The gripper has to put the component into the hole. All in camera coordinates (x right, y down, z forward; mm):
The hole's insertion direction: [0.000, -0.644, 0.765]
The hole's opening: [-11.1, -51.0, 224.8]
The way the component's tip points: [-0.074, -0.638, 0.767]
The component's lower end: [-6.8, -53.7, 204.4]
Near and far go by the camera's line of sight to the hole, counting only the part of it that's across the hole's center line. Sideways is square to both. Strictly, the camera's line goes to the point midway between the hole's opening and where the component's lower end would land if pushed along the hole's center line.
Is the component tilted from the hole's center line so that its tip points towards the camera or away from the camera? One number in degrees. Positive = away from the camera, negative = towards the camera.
1
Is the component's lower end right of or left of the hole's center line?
Right
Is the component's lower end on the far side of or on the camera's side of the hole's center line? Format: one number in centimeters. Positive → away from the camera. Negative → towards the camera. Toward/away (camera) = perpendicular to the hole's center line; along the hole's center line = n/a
-1.6
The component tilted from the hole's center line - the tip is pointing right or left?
Left
